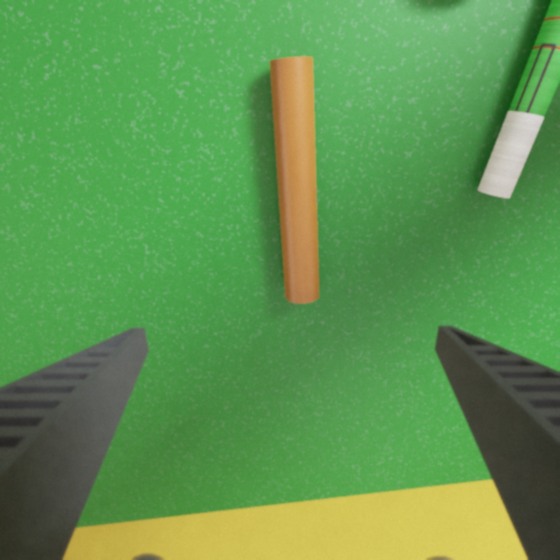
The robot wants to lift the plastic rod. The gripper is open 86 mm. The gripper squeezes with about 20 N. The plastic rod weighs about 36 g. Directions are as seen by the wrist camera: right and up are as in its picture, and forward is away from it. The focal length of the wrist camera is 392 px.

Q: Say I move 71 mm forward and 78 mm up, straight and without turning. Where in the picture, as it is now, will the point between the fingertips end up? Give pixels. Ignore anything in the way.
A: [286, 154]

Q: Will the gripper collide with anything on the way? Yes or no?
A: No

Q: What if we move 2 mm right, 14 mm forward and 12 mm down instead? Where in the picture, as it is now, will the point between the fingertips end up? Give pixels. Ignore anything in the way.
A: [295, 367]

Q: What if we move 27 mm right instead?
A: [381, 338]

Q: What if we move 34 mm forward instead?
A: [288, 325]

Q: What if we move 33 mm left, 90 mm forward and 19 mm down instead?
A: [223, 349]
